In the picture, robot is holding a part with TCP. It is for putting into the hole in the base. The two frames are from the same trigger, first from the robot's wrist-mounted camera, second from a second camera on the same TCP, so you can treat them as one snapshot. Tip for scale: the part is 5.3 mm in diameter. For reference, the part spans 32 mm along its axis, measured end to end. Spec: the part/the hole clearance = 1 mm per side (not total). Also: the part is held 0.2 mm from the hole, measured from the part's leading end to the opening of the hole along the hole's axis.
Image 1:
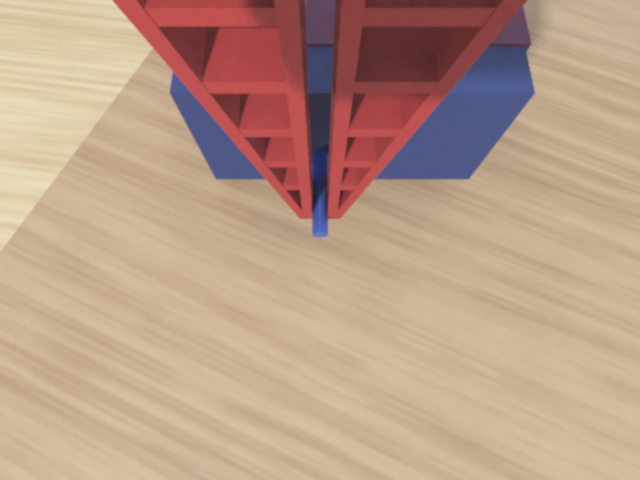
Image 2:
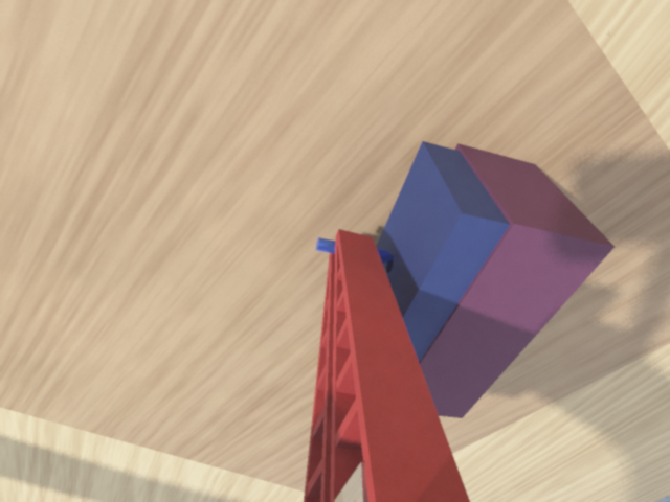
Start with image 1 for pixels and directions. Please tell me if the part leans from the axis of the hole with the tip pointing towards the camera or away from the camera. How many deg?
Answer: 0 degrees
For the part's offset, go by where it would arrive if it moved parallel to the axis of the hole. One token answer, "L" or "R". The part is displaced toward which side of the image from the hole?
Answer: L
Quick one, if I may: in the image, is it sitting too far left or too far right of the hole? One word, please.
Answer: left
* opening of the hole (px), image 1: [330, 149]
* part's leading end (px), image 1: [319, 149]
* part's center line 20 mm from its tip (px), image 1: [320, 201]
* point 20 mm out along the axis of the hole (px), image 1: [330, 201]
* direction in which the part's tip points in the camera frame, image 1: [0.00, -0.95, 0.33]
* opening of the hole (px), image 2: [389, 264]
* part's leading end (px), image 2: [392, 258]
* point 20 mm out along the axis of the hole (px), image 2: [344, 255]
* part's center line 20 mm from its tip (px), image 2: [346, 249]
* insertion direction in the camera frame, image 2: [0.96, 0.18, 0.22]
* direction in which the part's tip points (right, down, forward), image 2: [0.96, 0.18, 0.22]
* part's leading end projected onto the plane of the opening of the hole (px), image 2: [393, 258]
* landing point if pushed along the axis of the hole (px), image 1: [319, 149]
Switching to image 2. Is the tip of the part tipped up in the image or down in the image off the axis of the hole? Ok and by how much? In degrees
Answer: 0 degrees
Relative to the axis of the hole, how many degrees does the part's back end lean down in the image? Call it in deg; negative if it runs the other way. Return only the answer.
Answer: 0
